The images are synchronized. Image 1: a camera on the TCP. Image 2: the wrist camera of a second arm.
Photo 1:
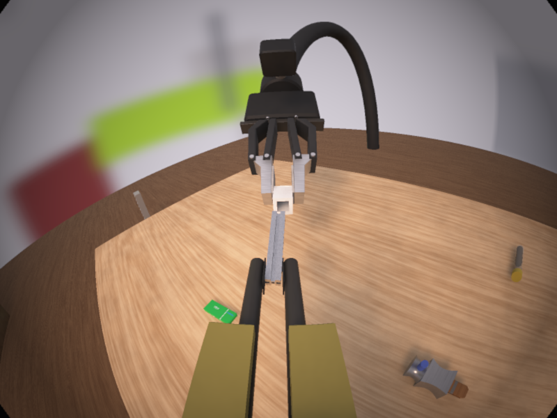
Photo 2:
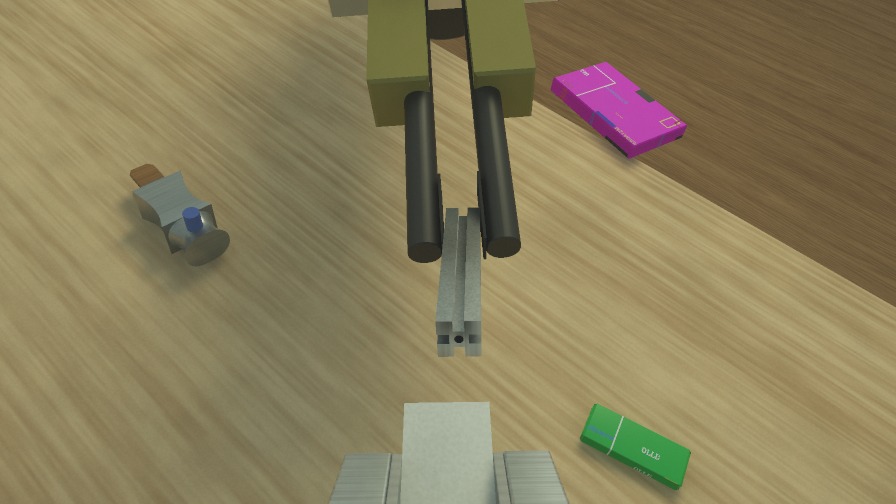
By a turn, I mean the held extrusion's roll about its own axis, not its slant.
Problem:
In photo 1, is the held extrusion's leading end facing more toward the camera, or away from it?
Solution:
away
